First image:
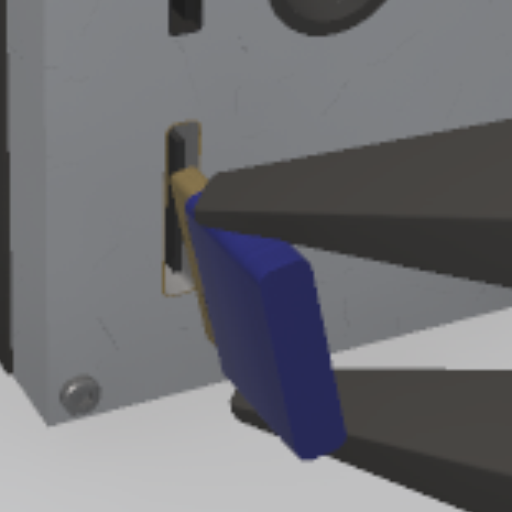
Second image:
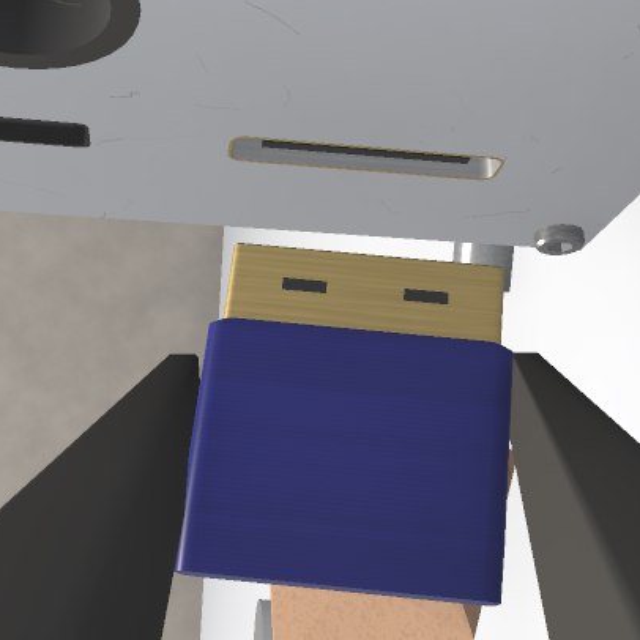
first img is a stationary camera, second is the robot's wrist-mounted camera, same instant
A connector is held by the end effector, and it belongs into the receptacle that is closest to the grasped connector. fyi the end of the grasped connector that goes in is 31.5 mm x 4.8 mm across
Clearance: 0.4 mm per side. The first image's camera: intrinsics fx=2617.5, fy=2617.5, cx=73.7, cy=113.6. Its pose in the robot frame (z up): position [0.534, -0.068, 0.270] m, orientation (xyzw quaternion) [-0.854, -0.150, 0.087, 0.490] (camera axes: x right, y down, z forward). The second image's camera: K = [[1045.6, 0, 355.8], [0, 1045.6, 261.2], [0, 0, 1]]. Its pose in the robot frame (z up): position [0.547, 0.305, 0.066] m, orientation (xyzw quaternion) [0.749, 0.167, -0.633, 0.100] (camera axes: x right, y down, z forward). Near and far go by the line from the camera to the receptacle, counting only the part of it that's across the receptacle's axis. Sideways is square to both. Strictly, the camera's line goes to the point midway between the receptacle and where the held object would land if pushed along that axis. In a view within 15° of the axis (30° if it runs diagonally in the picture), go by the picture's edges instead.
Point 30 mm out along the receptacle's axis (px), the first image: (264, 307)
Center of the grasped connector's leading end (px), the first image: (201, 253)

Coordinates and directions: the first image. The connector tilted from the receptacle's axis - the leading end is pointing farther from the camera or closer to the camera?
Farther

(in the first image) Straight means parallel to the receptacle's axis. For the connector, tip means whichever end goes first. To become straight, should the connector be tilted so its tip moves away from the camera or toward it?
It should be tilted so its tip moves toward the camera.

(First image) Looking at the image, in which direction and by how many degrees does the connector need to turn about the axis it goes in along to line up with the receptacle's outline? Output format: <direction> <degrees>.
clockwise 11

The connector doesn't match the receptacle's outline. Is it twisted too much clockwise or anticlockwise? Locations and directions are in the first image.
anticlockwise
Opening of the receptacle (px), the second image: (367, 159)
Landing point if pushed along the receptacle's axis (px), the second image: (367, 167)
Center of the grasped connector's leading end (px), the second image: (368, 260)
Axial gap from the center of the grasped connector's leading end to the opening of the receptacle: 12.2 mm
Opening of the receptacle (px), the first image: (181, 210)
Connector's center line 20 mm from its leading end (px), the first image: (255, 310)
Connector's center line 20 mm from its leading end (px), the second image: (352, 429)
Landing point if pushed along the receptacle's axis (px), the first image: (169, 215)

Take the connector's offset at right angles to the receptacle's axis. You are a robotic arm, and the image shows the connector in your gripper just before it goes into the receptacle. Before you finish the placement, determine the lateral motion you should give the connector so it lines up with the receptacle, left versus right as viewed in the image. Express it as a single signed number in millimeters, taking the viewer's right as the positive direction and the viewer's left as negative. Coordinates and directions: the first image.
+2.1 mm

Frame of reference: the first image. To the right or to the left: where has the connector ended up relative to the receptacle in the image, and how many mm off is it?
To the left, 2.1 mm
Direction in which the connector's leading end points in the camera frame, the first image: [-0.36, -0.38, 0.85]
